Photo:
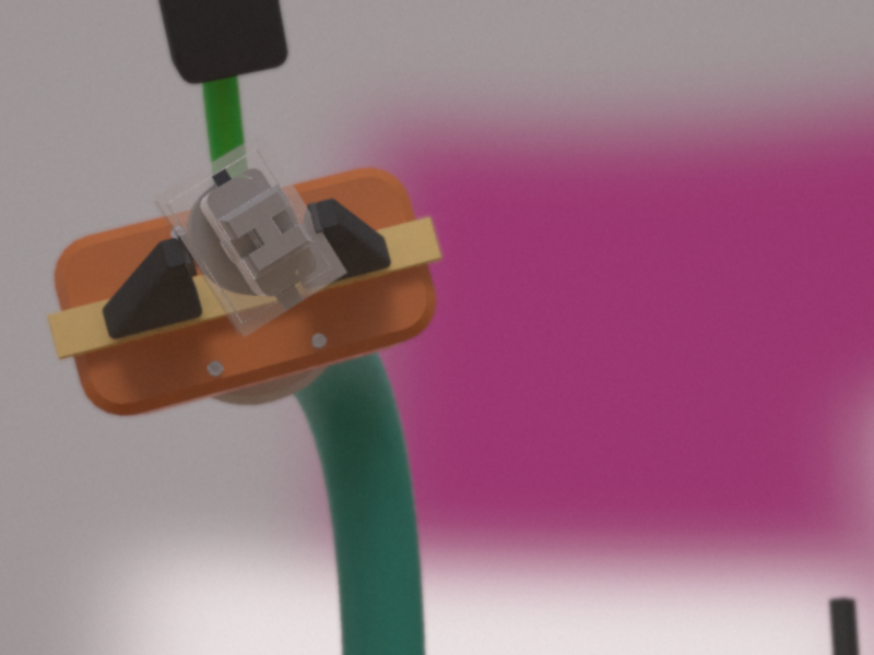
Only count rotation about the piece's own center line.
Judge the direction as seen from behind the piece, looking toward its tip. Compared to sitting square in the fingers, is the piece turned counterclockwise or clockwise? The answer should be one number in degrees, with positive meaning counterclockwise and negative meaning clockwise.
-17.3
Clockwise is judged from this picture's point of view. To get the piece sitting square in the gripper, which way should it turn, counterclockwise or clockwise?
clockwise
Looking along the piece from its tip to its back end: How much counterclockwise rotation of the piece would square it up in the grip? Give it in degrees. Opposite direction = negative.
-17.3
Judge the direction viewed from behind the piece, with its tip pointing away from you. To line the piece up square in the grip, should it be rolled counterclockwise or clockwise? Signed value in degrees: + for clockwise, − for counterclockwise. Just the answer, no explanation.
-17.3
